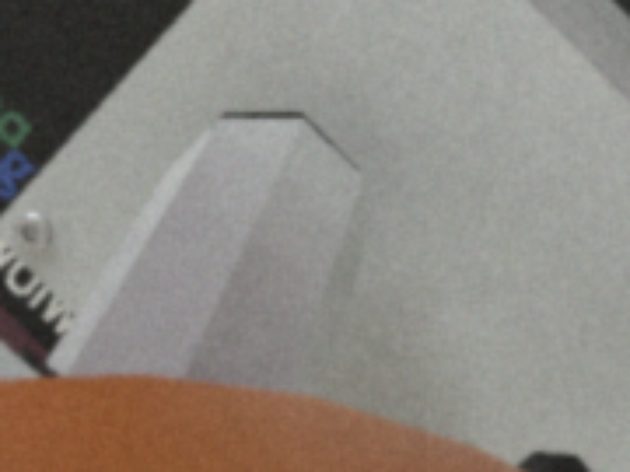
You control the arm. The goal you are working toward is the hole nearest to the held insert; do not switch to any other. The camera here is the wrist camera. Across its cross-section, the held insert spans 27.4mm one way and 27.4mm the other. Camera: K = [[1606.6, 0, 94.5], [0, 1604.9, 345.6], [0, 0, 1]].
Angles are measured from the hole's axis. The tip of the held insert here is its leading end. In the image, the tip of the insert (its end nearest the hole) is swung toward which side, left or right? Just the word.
left

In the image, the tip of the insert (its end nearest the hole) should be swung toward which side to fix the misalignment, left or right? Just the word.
right

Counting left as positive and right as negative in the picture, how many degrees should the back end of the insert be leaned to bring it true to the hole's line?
4.6°

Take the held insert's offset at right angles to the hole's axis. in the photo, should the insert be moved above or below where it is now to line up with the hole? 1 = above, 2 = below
2

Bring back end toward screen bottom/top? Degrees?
Toward screen top, 9.1°

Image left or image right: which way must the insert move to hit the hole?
Image left

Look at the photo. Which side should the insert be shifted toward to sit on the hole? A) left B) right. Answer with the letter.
A

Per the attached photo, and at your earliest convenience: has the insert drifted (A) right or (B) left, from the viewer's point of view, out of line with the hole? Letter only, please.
A
